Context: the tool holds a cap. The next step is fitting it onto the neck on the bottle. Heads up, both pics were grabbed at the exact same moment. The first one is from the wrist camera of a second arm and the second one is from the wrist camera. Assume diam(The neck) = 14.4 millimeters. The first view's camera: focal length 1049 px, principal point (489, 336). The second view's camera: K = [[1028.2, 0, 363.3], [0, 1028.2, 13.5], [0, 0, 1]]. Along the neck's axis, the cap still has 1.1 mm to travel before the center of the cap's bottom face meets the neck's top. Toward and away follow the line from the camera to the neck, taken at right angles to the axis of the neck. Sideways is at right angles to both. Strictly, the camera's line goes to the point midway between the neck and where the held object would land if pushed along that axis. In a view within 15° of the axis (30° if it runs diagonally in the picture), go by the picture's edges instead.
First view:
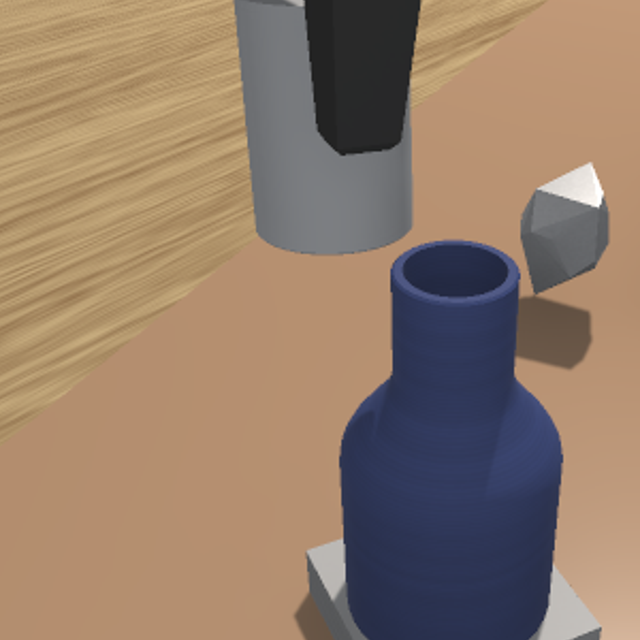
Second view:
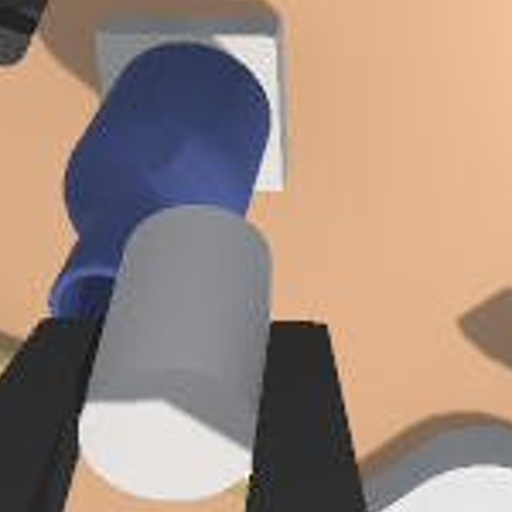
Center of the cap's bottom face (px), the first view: (335, 225)
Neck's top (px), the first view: (455, 269)
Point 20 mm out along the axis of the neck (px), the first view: (459, 97)
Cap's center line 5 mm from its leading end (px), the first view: (332, 184)
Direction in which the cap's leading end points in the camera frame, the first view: [-0.01, 0.89, 0.46]
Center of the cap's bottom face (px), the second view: (198, 263)
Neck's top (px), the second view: (103, 312)
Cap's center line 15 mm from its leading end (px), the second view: (184, 354)
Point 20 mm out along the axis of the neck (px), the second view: (48, 435)
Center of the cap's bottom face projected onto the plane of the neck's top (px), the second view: (200, 258)
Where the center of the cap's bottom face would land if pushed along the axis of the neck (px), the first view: (335, 233)
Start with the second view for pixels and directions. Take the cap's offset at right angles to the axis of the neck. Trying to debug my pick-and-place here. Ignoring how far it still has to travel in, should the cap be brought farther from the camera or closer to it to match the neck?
Farther
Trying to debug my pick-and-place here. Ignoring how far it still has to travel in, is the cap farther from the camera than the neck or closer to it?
Closer
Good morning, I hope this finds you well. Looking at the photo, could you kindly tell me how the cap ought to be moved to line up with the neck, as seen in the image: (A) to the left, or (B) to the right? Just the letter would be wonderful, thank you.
A
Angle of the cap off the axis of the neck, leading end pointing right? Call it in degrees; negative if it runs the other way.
-6
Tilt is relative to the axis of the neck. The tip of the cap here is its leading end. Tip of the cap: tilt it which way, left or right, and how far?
6° to the right
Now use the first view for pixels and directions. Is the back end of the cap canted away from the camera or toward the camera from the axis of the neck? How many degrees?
Away, 6°
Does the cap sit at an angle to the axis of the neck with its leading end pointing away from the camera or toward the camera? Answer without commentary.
Toward
